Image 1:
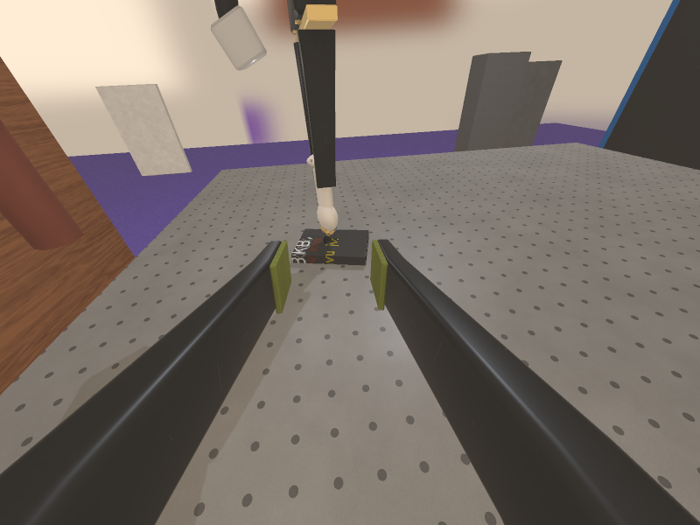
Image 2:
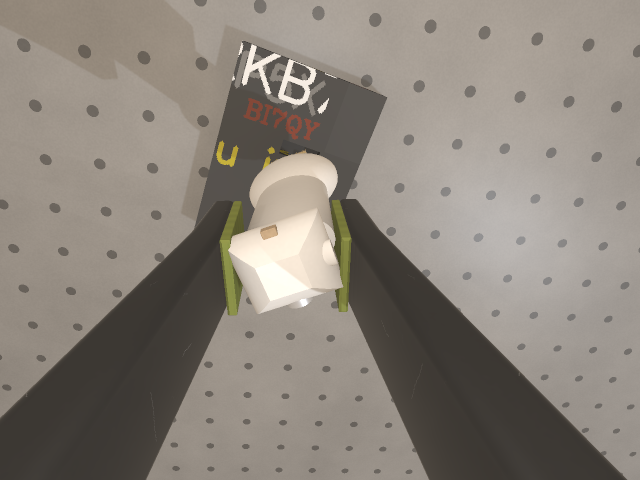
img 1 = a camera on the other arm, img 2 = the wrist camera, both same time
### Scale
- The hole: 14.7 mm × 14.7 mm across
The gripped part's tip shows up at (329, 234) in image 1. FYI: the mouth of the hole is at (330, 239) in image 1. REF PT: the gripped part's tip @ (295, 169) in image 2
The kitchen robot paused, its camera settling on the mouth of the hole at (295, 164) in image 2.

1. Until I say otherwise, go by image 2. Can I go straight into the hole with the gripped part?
Not yet. Turn the gripped part 39 degrees clockwise, as seen from its rear end. Then push it straight in.

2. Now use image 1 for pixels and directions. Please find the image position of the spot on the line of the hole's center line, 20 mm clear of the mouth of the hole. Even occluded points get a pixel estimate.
(328, 223)

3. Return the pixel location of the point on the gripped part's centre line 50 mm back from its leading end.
(323, 189)

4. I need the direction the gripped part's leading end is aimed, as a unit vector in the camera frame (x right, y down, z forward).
[0.07, 0.79, 0.61]

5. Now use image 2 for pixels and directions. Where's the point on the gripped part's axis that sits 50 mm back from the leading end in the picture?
(290, 216)

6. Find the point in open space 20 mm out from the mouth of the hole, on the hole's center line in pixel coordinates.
(295, 179)

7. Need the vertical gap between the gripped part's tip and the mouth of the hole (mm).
6.8 mm

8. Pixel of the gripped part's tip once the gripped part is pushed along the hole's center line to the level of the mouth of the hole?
(295, 164)

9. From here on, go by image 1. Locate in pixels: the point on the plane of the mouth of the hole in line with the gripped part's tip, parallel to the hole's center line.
(330, 239)
